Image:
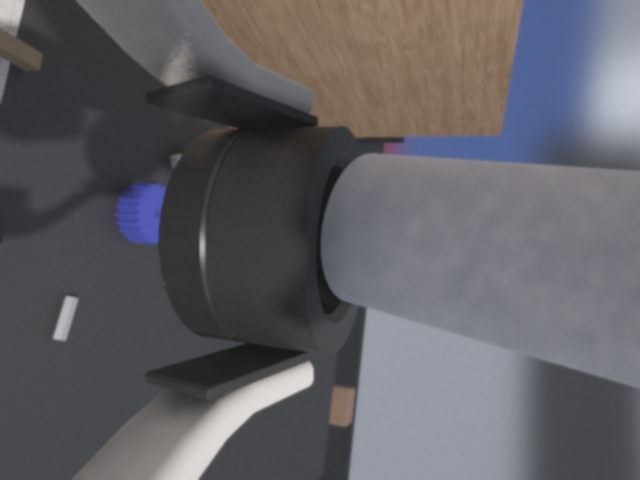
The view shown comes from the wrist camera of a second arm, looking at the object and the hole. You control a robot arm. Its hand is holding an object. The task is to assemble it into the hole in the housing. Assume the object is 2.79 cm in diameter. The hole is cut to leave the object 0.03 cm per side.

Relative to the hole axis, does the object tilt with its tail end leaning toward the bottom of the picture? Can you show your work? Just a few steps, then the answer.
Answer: Tip at (365, 229)
30 mm back along its center line: (538, 260)
If it were straight, that would be at (543, 237)
The difference has a component of 22.1 px toward the bottom of the picture
At about 6.36 px/mm, that's 22.1 / 6.36 = 3.5 mm
Its tail end leans asin(3.5 / 30) = 7° that way, so its tip points toward the top of the picture
So: yes

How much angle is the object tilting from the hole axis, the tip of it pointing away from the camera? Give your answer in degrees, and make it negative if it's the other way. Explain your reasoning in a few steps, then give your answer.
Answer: If it were straight, the object would be seen about 77° from end-on
It's seen about 60° from end-on
Its tail end leans 77 - 60 = 17° nearer to the camera, so its tip points further from the camera
So: 17

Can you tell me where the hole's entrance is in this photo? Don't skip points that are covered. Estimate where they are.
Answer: (343, 240)

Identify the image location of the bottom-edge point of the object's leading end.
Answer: (354, 301)

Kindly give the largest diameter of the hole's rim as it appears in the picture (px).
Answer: 149 px

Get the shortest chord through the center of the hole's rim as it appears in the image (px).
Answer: 40 px

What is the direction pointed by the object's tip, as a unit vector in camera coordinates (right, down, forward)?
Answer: [-0.79, -0.16, 0.59]

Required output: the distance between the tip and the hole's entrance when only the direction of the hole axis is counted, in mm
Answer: 4.6 mm

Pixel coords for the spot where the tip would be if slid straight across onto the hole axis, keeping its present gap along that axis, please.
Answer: (366, 242)

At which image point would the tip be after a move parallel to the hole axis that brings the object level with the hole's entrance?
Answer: (342, 227)
